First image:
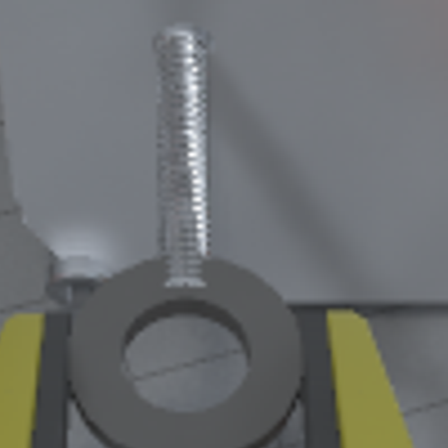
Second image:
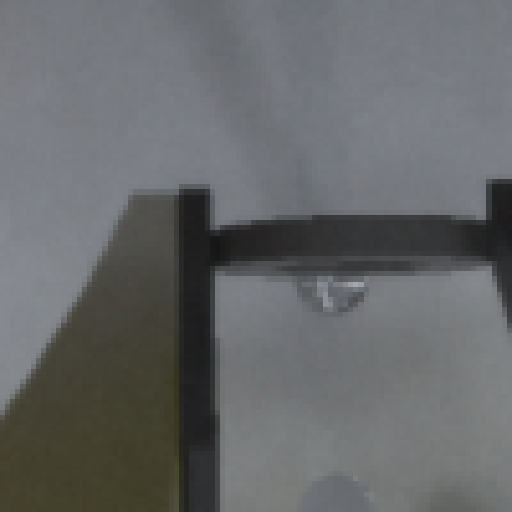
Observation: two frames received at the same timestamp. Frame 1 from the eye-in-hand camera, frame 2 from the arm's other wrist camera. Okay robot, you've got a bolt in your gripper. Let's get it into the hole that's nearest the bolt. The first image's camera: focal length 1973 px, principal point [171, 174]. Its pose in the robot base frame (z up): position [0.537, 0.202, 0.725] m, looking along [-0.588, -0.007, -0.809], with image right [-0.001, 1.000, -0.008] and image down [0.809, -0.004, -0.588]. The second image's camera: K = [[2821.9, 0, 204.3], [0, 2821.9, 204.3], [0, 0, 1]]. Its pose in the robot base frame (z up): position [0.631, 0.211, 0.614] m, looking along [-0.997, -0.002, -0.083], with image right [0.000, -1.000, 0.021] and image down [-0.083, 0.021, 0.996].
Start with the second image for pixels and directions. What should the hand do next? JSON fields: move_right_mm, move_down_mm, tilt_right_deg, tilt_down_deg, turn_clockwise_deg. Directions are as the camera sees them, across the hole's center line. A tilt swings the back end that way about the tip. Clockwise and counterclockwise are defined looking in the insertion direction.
{"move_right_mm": -0.1, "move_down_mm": -0.2, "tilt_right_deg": 0, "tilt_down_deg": 1, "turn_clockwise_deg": 0}

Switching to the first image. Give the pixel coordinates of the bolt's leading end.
[182, 45]

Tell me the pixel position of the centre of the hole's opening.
[183, 45]

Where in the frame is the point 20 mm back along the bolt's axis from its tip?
[184, 254]

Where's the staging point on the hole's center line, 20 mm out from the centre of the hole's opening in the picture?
[184, 252]

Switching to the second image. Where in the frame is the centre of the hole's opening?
[331, 278]

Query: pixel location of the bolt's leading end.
[332, 282]

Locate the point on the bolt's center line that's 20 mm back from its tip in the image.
[345, 259]

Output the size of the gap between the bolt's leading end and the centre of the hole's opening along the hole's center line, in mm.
0.2

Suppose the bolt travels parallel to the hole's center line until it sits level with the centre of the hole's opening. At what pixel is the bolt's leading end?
[332, 282]

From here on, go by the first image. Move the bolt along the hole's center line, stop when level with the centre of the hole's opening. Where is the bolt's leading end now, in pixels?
[182, 43]
